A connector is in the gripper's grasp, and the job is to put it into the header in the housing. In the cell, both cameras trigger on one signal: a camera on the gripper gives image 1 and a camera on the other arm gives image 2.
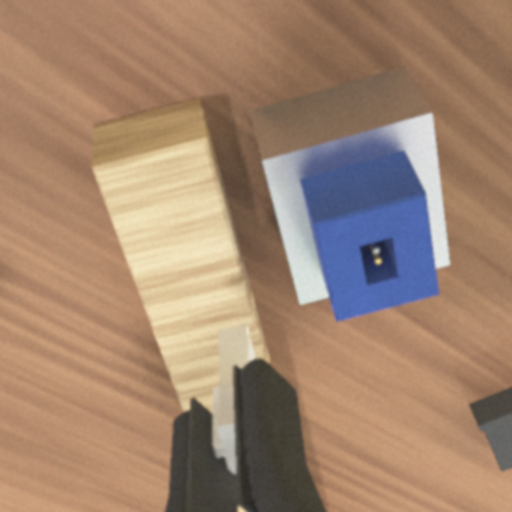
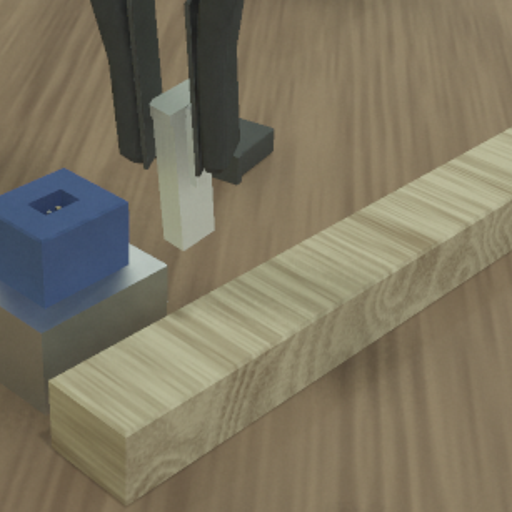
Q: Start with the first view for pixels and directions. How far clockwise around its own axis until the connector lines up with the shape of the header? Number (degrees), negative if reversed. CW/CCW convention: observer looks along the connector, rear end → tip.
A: -2
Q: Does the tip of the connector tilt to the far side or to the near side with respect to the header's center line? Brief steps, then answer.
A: If it were straight, the connector would be seen about 40° from end-on
It's seen about 31° from end-on
Its rear end leans 40 - 31 = 9° to the near side, so its tip points to the far side
So: far side
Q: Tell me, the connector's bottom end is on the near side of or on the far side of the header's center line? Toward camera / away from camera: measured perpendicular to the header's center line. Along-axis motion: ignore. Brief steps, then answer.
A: The first view: tip at (237, 344), header at (379, 261)
The second view: tip at (189, 235), header at (53, 202)
Let g be the gap along the axis, d the offset away from the first view's camera, and s the offset to the right in the first view
s ≈ -24.4 mm
In the first view it looks 3.7 mm out along the axis: 0.61 g + 0.79 d + 0.11 s = 3.7
In the second view it looks -6.4 mm out along the axis: 0.86 g + 0.32 d + 0.39 s = -6.4
Solving: g = 0.9 mm, d = 7.4 mm
So: far side
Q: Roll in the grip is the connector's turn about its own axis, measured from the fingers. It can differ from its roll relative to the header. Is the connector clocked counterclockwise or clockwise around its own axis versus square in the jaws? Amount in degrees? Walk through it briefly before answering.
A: Across its tip, its midline runs from (223, 347) to (251, 341)
Square in the fingers, that would run from (227, 352) to (248, 336)
So it's rolled about 29° clockwise
So: 29 degrees clockwise
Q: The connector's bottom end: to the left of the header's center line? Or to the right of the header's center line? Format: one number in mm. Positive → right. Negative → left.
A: -24.4
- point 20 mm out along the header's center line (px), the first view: (412, 345)
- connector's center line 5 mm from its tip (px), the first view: (238, 361)
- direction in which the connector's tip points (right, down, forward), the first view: [-0.03, -0.55, 0.84]
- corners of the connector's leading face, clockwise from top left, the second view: (164, 240), (195, 219), (214, 231), (183, 252)
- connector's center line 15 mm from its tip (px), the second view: (184, 161)
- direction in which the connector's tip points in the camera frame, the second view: [0.05, 0.76, 0.65]
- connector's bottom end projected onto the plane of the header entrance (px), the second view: (189, 239)
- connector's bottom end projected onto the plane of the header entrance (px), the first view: (237, 341)
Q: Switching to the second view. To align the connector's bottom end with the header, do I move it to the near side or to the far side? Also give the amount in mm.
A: 12.5 mm to the far side
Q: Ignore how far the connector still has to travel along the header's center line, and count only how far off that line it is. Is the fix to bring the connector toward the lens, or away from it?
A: Away from the lens, 12.5 mm.
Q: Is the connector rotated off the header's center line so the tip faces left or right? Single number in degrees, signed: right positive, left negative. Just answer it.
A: +5
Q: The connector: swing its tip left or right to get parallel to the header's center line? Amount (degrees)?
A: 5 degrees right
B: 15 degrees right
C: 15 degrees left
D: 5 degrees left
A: D
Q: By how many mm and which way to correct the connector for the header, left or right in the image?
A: 22.4 mm left
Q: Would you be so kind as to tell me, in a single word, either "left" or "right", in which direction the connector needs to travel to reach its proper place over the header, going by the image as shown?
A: left
